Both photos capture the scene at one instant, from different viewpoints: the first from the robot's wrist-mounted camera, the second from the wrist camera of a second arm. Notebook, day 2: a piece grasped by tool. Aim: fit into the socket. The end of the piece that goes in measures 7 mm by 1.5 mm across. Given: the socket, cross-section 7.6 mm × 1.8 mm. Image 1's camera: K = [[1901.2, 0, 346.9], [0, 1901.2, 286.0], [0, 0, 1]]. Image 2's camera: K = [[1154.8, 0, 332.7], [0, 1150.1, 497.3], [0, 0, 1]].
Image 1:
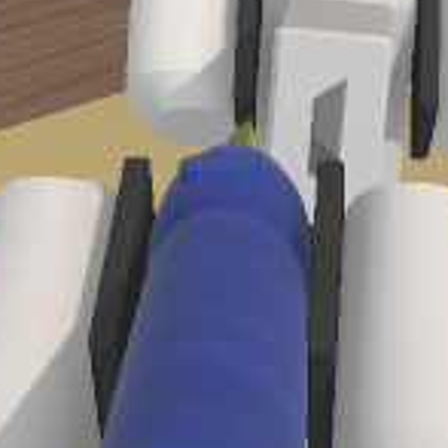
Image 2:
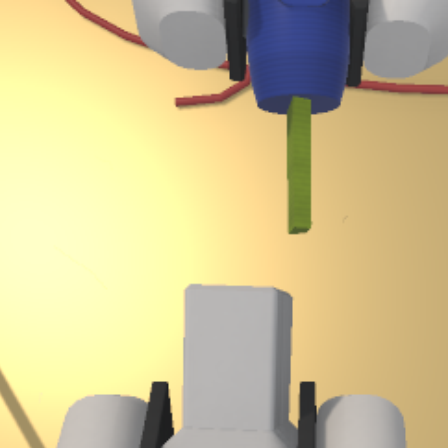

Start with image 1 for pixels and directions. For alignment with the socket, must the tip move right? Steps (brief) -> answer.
Tip at [244, 173], socket at [324, 140]
Gap along the axis ≈ 4.9 mm
Pushed straight in, it lands at [251, 152]
Its miss has a component of 68.9 px left
Scale that way ≈ 16.36 px/mm
Offset = 68.9 / 16.36 = 4.2 mm
=> yes

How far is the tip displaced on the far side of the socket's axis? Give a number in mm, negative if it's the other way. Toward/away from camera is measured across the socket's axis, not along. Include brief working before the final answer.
Image 1: tip at [244, 173], socket at [324, 140]
Image 2: tip at [299, 230], socket at [242, 288]
Let g be the gap along the axis, d the offset away from image 1's camera, and s the offset to the right in image 1
s ≈ -4.2 mm
In image 1 it looks 2.7 mm out along the axis: 0.25 g + 0.96 d + 0.07 s = 2.7
In image 2 it looks 4.8 mm out along the axis: 1.0 g - 0.03 d - 0.01 s = 4.8
Solving: g = 4.8 mm, d = 1.9 mm
=> 1.9

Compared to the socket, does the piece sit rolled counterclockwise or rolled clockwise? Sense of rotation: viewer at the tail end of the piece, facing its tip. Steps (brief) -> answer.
Across its tip, its midline runs from [232, 174] to [257, 172]
Matched to the socket, that would run from [232, 172] to [257, 174]
So it's rolled about 9° counterclockwise
=> counterclockwise
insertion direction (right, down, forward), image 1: [0.03, -0.32, 0.95]
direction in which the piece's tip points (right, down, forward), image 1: [-0.01, -0.33, 0.95]
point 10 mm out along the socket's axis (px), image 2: [245, 162]
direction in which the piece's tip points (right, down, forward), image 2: [0.01, 0.99, 0.14]
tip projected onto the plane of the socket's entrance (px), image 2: [297, 291]

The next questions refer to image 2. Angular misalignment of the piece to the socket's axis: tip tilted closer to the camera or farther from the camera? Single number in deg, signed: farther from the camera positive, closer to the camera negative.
0
